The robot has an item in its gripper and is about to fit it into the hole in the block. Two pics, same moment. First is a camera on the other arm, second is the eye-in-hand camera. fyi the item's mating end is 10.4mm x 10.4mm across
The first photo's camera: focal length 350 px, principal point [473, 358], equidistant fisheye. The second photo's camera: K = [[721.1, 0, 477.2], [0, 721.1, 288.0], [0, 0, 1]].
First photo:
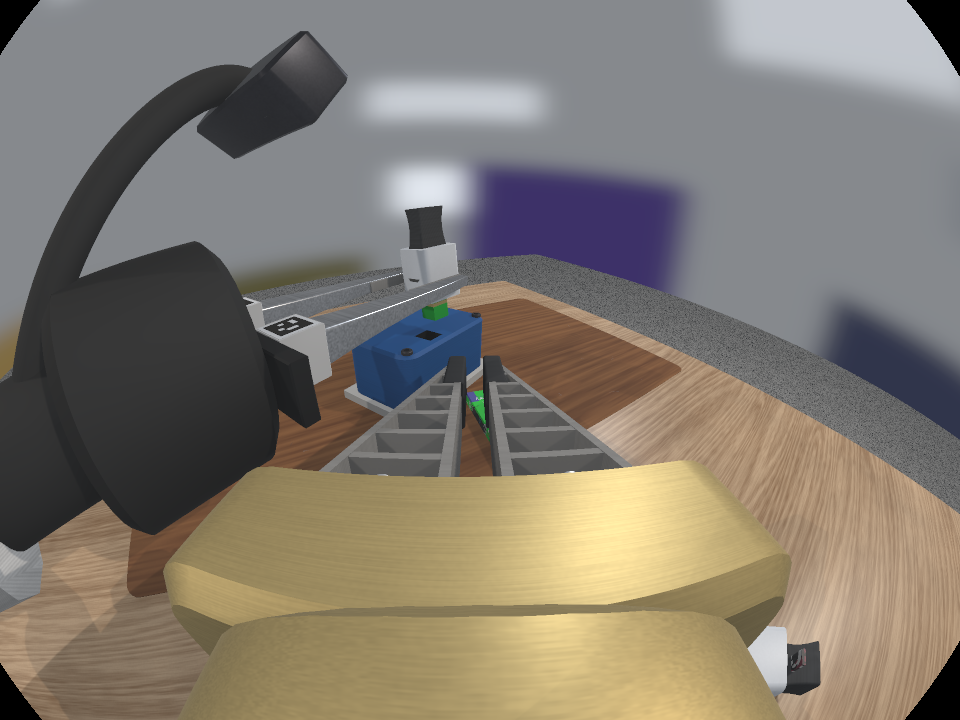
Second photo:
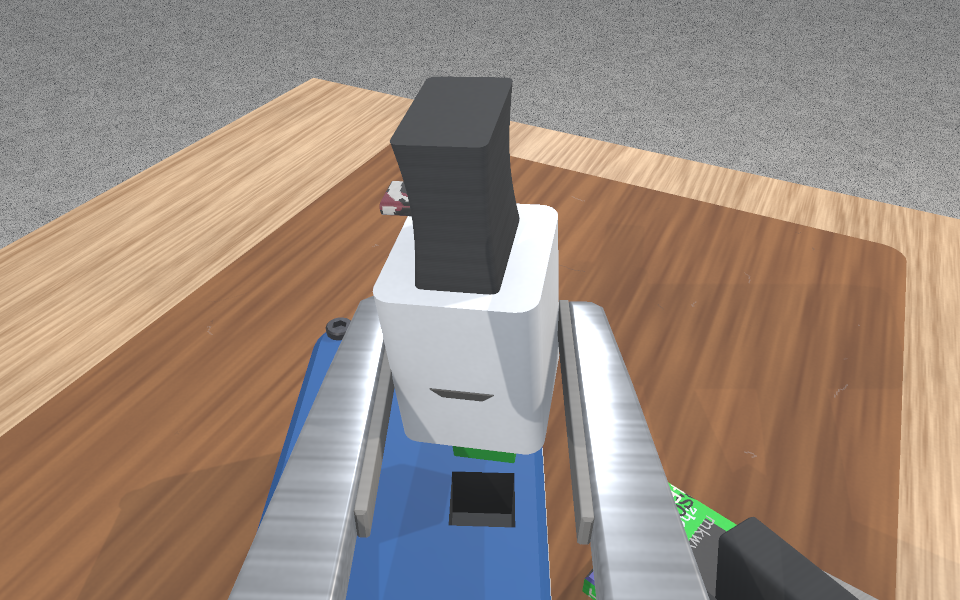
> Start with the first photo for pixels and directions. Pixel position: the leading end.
[435, 316]
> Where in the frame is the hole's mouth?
[428, 335]
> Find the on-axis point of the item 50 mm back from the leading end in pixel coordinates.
[425, 229]
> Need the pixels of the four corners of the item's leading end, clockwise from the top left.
[423, 317], [436, 312], [447, 315], [435, 320]
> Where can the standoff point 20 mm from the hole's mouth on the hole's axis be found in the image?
[427, 301]
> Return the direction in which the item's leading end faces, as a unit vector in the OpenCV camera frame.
[0.07, 0.90, 0.44]
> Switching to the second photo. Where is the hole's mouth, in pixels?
[482, 498]
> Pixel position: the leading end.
[490, 436]
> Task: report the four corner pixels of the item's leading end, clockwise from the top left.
[468, 411], [522, 417], [513, 463], [456, 456]
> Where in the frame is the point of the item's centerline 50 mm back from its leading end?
[463, 192]
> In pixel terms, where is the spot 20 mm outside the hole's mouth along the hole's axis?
[484, 420]
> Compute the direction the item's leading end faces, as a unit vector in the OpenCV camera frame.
[0.08, 0.76, 0.64]
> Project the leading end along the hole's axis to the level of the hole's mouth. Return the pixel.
[488, 471]
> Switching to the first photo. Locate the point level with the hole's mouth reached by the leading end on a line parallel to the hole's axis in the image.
[435, 332]
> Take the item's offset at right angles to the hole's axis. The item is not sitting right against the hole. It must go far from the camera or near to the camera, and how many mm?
Near to the camera, by 3.9 mm.
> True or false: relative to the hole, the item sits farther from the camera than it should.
True
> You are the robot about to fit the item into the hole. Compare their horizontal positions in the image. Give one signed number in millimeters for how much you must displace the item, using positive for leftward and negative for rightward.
+4.3 mm
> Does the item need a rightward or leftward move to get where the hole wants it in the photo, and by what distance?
Leftward, 4.3 mm
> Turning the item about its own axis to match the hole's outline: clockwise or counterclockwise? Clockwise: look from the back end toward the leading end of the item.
counterclockwise
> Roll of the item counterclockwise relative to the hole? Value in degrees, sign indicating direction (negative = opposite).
-10.4
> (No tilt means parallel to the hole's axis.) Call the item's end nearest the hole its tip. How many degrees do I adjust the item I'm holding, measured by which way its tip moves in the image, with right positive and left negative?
-5.8°
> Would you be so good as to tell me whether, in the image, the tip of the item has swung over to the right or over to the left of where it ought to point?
It has swung 5.8° over to the right.
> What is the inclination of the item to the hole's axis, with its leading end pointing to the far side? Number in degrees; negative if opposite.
-1.1
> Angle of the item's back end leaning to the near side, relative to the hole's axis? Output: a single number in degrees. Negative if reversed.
-1.1
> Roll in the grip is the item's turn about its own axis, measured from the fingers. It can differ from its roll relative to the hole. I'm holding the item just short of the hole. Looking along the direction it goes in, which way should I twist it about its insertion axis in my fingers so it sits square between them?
Counterclockwise
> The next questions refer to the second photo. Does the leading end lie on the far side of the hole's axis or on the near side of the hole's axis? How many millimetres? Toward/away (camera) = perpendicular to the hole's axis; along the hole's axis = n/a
far side, 5.8 mm
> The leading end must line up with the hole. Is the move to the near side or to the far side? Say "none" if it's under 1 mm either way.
near side
